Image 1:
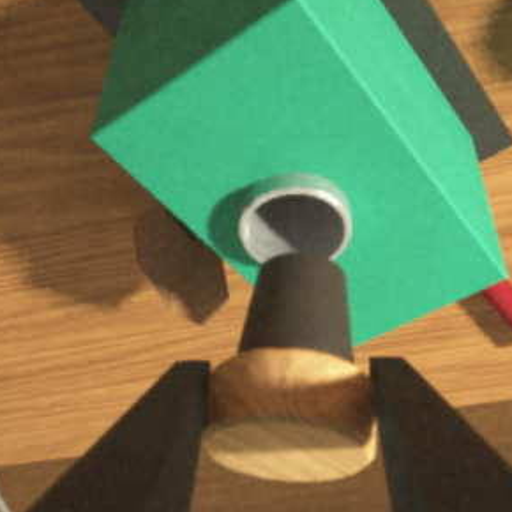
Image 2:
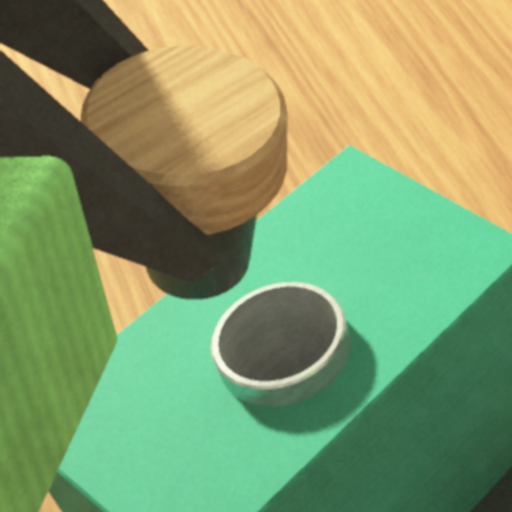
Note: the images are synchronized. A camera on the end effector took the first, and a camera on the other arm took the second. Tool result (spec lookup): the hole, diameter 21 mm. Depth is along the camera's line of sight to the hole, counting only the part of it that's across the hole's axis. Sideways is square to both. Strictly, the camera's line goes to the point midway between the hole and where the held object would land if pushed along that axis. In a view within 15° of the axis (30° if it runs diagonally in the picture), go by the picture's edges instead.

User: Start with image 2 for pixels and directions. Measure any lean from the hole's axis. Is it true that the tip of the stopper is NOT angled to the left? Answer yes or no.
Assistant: no

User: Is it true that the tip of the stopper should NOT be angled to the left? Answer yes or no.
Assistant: yes

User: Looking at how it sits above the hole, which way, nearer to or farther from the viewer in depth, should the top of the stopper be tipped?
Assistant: Away from the viewer

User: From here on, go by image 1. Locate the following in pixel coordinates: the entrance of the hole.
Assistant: [295, 232]

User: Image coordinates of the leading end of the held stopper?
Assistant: [302, 277]

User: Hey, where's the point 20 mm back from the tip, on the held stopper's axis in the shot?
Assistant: [293, 374]

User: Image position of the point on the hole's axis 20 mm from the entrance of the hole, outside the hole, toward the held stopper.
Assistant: [296, 302]

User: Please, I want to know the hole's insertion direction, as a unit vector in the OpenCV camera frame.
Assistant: [-0.02, -0.74, 0.67]

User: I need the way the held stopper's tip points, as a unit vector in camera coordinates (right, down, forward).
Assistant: [0.07, -0.86, 0.50]

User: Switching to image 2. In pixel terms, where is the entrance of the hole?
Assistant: [277, 332]

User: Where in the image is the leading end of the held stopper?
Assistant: [198, 259]

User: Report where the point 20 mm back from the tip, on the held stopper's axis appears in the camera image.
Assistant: [190, 176]

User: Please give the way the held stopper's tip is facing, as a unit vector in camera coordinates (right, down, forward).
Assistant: [-0.14, 0.68, 0.72]

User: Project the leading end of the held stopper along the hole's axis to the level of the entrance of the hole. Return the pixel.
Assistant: [231, 340]

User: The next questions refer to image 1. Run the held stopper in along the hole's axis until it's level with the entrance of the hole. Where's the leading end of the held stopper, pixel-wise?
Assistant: [300, 203]
